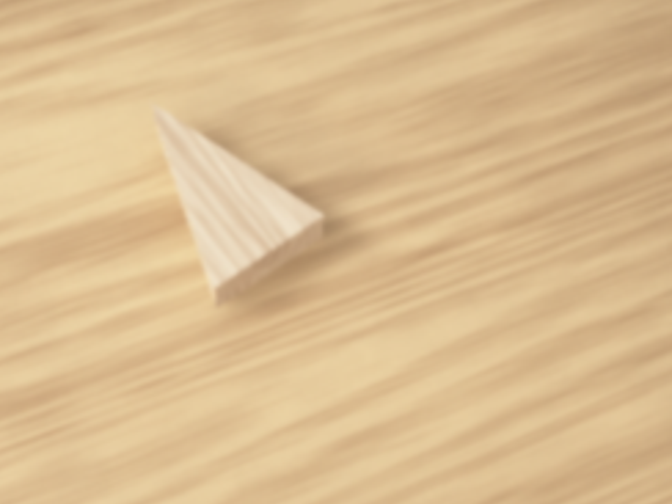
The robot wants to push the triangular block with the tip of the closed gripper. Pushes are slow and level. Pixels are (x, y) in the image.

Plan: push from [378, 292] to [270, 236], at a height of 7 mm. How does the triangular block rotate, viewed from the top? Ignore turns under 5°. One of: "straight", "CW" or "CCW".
straight
